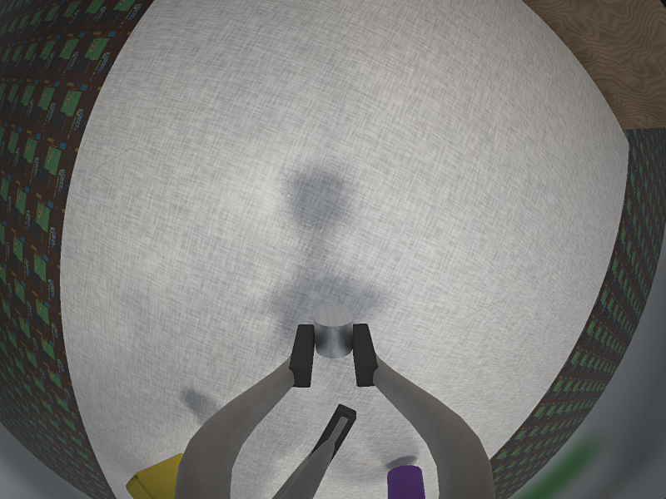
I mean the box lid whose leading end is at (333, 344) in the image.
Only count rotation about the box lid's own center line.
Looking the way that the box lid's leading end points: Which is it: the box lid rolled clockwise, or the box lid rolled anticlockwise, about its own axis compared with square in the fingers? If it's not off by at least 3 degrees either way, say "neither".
anticlockwise

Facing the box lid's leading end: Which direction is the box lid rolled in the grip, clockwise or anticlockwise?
clockwise

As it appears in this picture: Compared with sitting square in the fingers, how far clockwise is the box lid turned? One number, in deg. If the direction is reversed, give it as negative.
-7

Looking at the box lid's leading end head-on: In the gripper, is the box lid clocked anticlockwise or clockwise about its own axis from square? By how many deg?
clockwise, 7 degrees
